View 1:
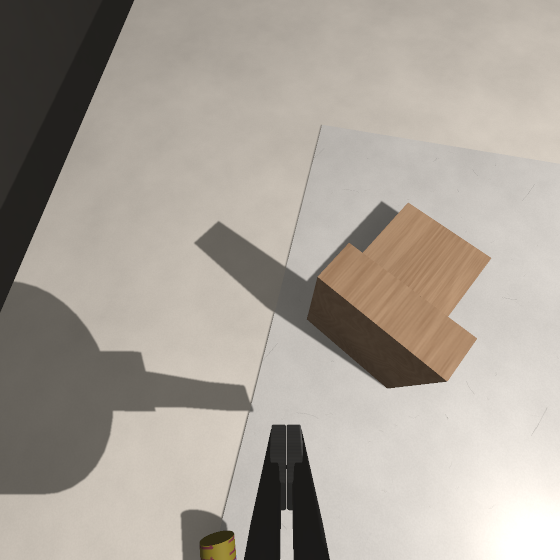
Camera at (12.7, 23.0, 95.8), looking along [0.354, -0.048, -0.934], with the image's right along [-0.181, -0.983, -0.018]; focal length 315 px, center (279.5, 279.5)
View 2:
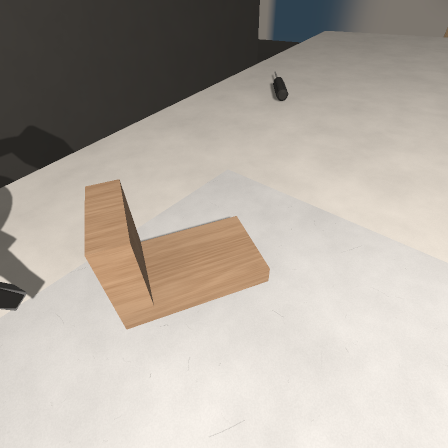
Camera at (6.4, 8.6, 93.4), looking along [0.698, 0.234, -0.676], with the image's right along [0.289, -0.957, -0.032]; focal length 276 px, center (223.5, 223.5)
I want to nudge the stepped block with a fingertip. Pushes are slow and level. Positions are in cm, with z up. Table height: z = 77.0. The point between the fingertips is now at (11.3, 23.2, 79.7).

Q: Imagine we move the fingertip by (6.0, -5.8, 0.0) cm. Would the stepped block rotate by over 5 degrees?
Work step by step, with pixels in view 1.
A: The push goes from (286, 435) to (372, 290).
In view 1, it goes mostly up.
The center of mass is at (389, 302).
The push's line passes left of the center of mass.
Pushing up, left of the center of mass, turns it clockwise.
Answer: Yes.

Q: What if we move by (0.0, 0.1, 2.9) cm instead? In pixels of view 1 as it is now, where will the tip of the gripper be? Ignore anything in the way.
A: (282, 444)
